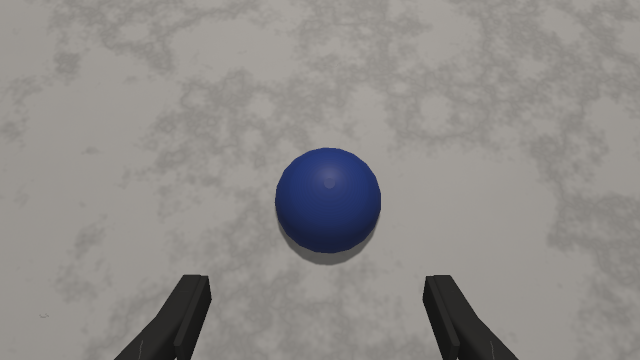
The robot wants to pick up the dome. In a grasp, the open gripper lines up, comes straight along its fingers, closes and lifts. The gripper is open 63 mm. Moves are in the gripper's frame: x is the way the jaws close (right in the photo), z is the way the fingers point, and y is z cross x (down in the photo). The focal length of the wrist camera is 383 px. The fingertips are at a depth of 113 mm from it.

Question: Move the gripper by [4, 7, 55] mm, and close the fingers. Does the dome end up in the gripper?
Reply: No
